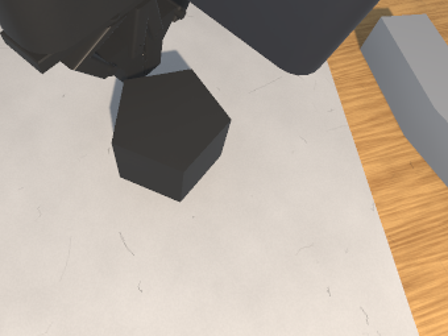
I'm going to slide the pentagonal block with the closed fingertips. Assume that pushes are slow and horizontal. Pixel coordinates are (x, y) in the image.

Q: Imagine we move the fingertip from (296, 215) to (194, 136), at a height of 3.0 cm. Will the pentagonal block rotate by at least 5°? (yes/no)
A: no
